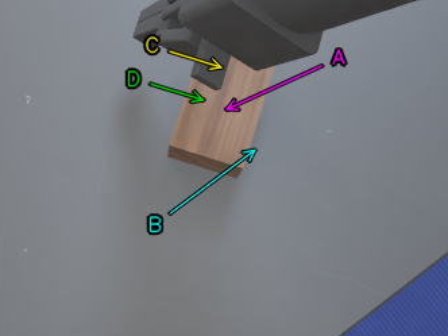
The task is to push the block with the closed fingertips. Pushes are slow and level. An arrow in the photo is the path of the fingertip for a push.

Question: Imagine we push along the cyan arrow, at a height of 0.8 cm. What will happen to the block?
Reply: It slides, and turns counterclockwise by about 35° (seen from above).
